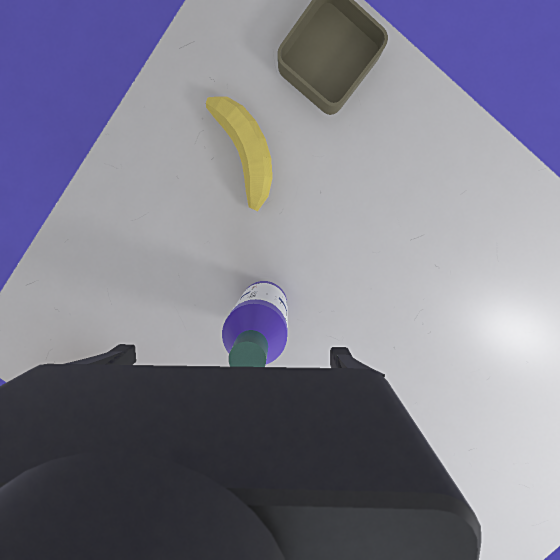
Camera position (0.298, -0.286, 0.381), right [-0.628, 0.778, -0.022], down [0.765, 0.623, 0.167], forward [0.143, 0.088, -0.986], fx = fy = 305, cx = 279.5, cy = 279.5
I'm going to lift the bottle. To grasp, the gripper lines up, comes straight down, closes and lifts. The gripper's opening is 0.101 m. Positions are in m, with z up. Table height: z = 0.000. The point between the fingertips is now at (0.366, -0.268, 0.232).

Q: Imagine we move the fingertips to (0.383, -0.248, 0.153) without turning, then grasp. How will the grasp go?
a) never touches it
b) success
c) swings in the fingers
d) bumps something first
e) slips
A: b

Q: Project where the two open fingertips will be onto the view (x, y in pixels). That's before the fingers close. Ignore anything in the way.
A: (192, 343) and (320, 345)

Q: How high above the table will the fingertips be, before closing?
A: 0.153 m

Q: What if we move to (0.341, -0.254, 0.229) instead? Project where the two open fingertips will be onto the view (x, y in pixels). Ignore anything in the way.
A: (188, 331) and (382, 333)

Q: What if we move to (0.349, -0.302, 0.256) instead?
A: (65, 298) and (302, 301)
